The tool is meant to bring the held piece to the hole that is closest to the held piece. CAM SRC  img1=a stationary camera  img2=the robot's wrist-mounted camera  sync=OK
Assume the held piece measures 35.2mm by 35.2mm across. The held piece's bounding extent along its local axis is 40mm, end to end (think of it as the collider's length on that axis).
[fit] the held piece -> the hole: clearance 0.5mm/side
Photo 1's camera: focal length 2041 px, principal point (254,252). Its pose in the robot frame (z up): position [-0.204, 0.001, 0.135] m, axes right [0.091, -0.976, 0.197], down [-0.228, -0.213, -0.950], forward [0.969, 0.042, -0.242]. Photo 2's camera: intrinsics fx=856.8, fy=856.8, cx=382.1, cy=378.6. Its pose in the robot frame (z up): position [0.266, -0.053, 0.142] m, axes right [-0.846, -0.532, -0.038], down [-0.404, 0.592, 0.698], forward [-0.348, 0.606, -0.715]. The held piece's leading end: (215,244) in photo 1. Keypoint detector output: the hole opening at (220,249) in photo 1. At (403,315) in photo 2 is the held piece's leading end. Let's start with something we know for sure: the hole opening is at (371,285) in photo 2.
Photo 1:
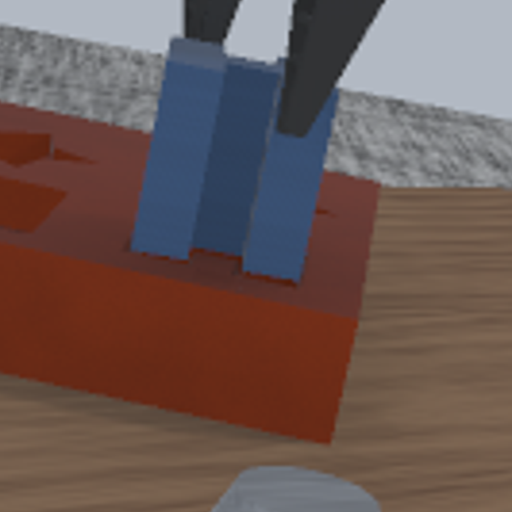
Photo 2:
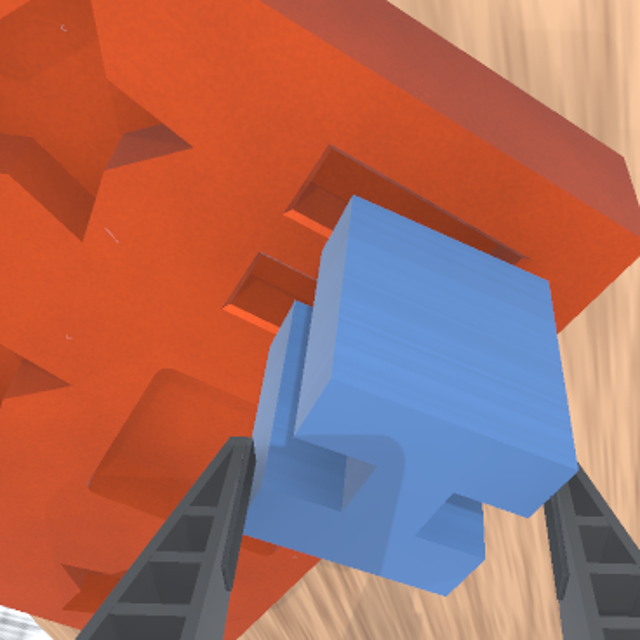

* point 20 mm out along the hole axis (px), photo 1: (238,160)
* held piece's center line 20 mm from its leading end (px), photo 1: (233,154)
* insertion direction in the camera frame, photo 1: [-0.20, 0.95, 0.24]
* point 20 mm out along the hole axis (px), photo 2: (365,366)
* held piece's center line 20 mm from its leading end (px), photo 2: (400,398)
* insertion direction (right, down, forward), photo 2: [0.04, -0.70, 0.72]
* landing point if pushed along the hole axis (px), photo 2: (403,305)
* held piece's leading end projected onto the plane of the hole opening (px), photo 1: (213,255)
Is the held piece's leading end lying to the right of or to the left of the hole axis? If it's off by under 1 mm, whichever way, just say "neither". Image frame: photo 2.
right
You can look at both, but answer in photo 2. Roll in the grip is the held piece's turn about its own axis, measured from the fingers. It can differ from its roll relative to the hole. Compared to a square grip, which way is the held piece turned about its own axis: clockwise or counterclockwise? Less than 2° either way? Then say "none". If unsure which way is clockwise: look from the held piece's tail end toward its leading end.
clockwise
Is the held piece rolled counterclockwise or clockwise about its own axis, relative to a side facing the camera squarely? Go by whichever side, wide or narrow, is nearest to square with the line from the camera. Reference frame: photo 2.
clockwise
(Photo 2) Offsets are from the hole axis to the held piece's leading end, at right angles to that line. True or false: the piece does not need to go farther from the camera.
True
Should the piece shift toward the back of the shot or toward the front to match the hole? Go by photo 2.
Toward the front
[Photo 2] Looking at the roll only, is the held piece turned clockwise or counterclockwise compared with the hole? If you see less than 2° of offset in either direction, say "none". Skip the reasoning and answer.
counterclockwise
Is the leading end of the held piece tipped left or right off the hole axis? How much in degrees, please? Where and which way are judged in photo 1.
0°
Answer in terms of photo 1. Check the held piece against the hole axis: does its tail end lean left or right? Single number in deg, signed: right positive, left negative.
0
